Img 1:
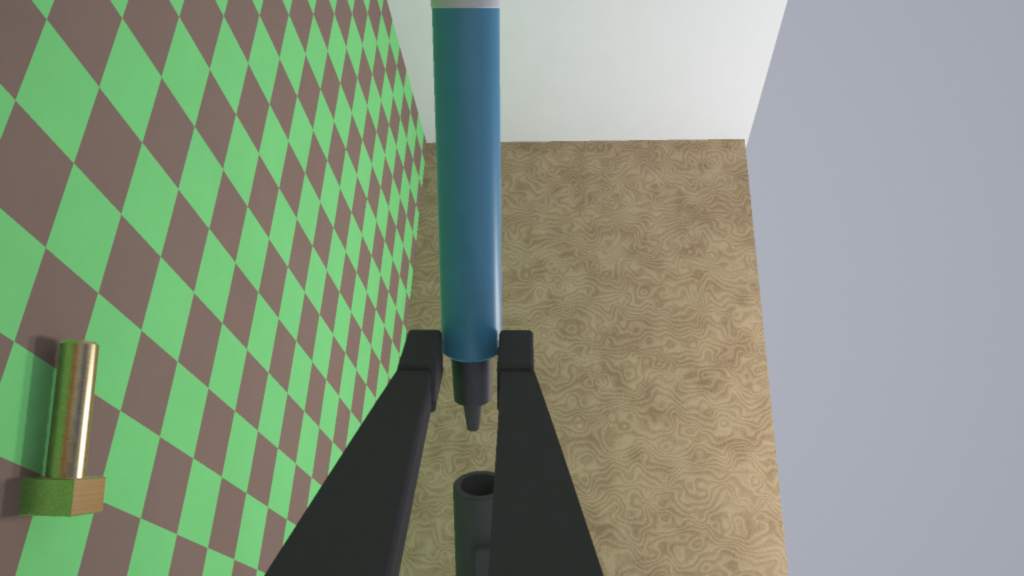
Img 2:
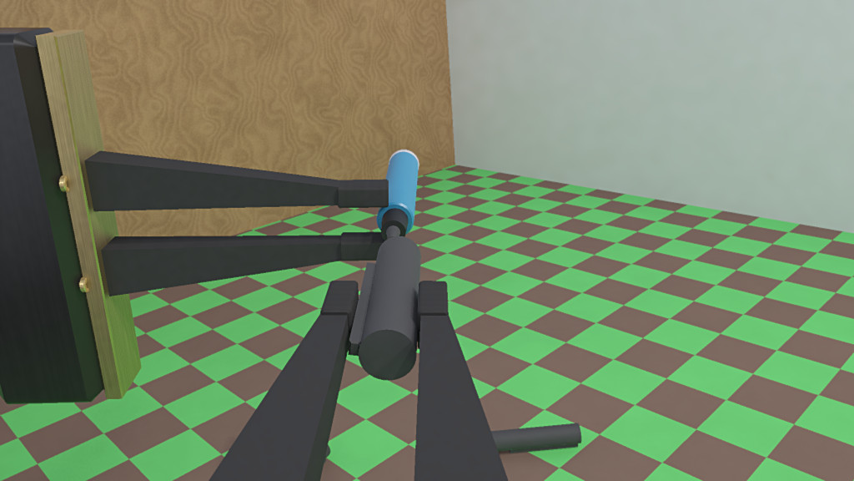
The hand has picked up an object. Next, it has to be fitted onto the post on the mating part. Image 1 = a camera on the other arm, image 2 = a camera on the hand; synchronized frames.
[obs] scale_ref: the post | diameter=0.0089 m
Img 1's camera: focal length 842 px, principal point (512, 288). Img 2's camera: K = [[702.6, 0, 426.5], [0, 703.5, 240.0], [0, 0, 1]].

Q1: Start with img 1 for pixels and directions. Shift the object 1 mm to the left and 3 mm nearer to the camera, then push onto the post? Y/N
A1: Yes. It's already straight, so go ahead.
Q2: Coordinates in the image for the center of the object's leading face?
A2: (480, 484)
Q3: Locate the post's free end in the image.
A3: (473, 428)
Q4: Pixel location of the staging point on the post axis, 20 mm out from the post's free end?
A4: (474, 509)
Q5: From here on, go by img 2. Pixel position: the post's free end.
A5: (392, 240)
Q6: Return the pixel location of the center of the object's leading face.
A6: (399, 256)
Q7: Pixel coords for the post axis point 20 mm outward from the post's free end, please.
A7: (388, 266)
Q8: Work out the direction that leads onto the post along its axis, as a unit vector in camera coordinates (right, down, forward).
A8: [0.01, -0.37, 0.93]
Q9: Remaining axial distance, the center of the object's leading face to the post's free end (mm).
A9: 16 mm
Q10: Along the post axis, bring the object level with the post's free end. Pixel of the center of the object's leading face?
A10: (401, 236)
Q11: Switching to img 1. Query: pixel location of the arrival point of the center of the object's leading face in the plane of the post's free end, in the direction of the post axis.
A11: (479, 422)
